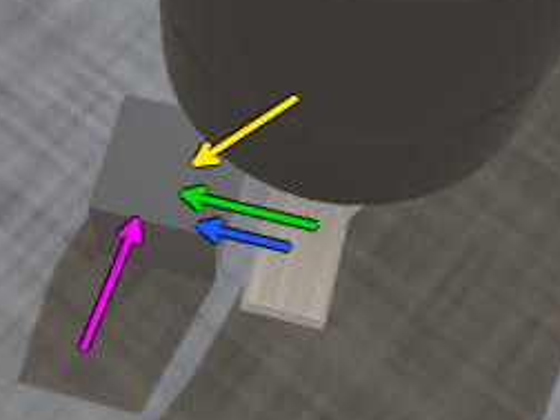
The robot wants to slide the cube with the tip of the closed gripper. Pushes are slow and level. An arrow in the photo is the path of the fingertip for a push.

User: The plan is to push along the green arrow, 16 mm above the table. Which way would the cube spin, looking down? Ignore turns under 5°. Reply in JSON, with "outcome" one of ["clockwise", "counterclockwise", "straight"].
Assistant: {"outcome": "straight"}
